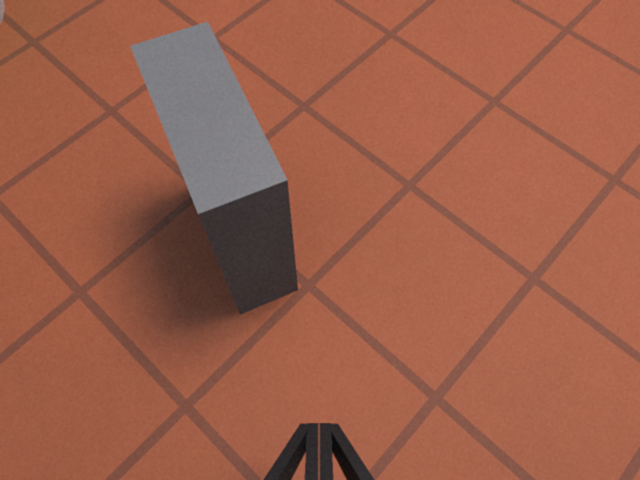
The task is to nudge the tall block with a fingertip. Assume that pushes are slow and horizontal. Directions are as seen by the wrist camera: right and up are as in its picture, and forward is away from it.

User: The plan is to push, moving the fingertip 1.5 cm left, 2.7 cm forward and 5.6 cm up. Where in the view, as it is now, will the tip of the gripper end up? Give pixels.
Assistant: (263, 196)

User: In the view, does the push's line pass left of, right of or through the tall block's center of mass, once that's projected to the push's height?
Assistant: Right of it

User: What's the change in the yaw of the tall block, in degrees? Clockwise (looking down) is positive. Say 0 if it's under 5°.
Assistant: -6
